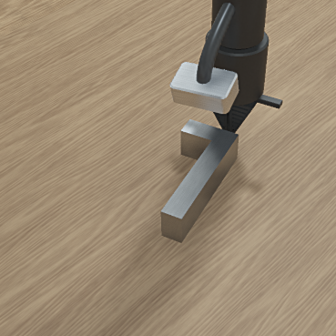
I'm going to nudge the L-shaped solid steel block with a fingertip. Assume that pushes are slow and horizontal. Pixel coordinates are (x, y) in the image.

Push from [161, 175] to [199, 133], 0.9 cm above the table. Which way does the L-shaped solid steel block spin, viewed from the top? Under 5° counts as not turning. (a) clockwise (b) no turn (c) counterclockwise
a
